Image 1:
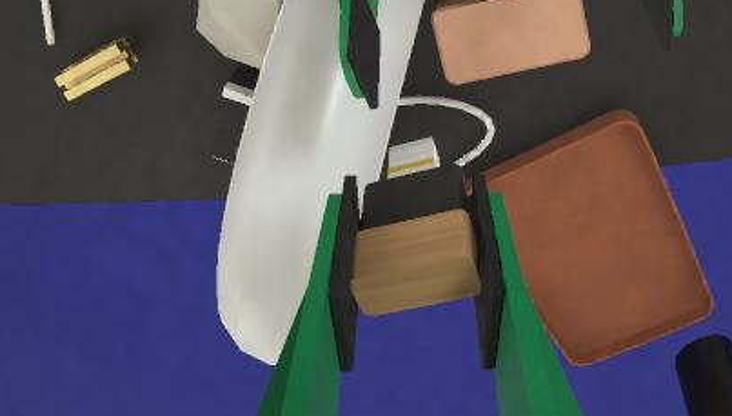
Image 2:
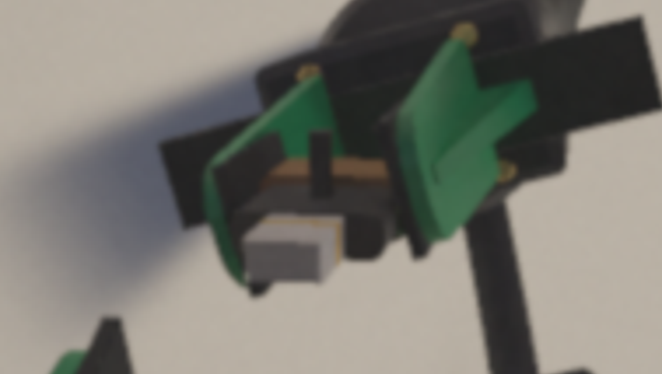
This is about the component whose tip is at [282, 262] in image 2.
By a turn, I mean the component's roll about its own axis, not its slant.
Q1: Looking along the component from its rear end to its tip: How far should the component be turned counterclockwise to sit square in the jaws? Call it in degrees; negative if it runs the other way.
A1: -15
